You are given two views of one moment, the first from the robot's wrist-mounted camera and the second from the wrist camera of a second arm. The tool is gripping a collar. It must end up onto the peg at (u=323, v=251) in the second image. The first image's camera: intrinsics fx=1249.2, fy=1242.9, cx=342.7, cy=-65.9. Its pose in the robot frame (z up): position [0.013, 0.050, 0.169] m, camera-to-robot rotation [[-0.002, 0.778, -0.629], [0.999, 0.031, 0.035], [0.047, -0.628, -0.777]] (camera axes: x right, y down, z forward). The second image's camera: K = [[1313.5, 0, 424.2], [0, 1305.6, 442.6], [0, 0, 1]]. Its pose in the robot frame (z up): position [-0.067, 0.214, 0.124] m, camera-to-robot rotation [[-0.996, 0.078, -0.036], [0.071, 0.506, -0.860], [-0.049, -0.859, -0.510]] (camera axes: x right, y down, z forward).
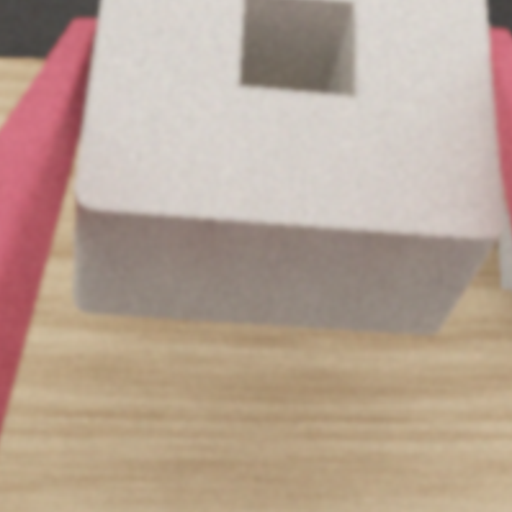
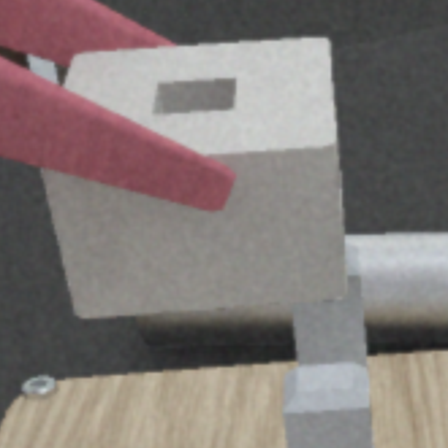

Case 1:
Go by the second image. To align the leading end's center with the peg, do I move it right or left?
Right

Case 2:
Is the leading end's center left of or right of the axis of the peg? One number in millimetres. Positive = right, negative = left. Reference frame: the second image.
-13.9

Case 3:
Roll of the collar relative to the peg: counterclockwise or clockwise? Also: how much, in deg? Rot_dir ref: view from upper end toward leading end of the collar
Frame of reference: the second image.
0 deg

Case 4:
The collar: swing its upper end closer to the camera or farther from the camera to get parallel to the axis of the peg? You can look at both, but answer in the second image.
Farther

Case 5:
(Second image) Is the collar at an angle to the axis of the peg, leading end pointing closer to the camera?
No

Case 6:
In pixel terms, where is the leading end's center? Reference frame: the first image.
(267, 159)

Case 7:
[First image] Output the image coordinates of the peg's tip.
(268, 55)

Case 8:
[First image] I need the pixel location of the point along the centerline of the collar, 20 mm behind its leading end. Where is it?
(297, 48)

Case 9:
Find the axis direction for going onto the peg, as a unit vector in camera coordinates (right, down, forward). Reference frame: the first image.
[-0.05, 0.63, 0.78]

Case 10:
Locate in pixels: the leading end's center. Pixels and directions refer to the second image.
(217, 243)

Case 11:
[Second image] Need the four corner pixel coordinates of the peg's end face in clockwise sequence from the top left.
(300, 245), (345, 241), (346, 258), (300, 262)

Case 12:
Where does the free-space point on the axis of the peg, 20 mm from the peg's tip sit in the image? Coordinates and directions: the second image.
(309, 107)

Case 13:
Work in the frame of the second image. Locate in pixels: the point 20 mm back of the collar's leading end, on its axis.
(196, 103)

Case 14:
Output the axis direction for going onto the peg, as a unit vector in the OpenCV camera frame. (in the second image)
[0.05, 0.86, 0.51]

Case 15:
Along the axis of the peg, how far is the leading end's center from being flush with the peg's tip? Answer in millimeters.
2.5 mm

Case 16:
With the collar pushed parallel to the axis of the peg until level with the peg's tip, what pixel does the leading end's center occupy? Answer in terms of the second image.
(220, 260)

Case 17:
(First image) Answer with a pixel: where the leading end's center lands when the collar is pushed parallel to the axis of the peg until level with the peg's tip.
(267, 171)
